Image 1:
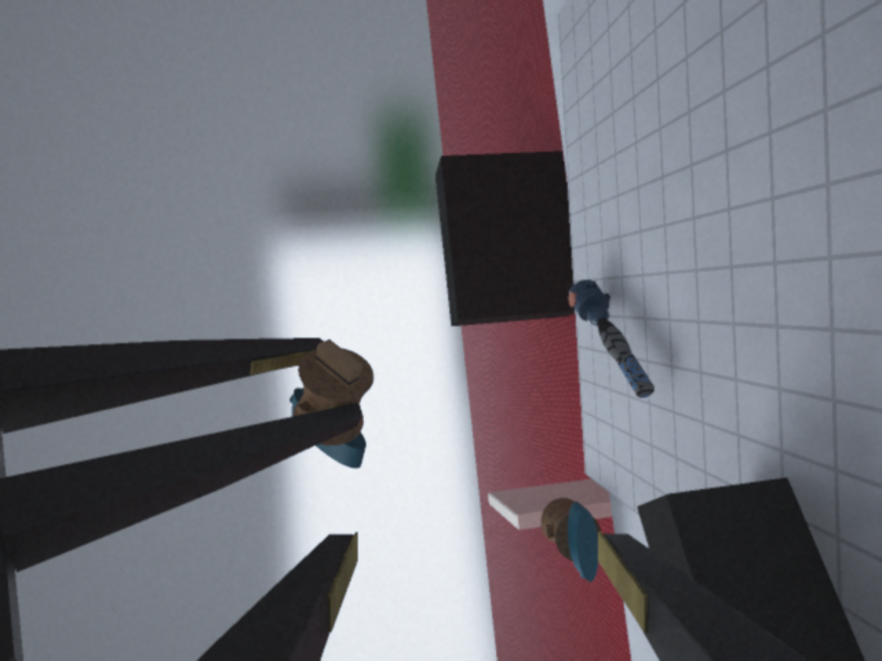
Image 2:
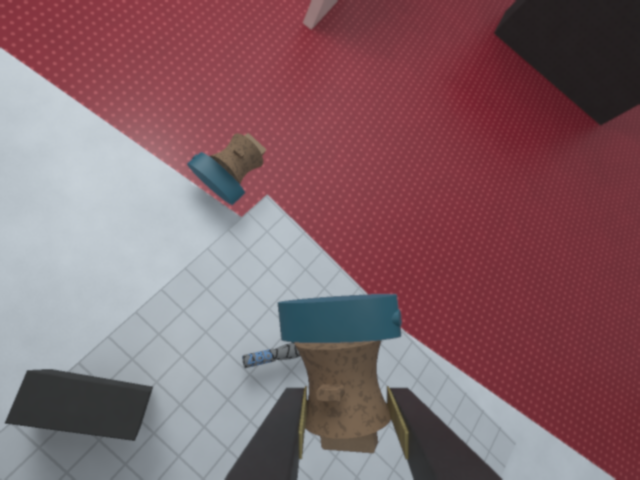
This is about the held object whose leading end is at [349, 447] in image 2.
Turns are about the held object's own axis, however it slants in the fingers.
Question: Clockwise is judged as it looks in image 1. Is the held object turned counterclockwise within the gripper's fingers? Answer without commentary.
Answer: yes
